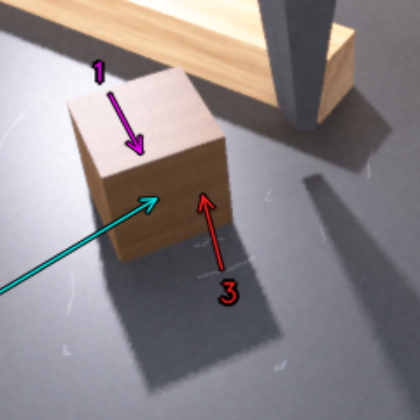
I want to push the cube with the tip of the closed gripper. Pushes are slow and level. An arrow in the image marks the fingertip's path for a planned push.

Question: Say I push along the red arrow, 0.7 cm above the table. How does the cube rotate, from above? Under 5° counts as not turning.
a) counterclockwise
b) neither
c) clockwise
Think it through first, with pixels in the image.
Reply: The push goes from [222, 269] to [203, 196].
In the image, it goes mostly up.
The center of mass is at [151, 162]. Projected to the push's height, it's at [155, 186].
The push's line passes right of the center of mass.
Pushing up, right of the center of mass, turns it counterclockwise.
Answer: a
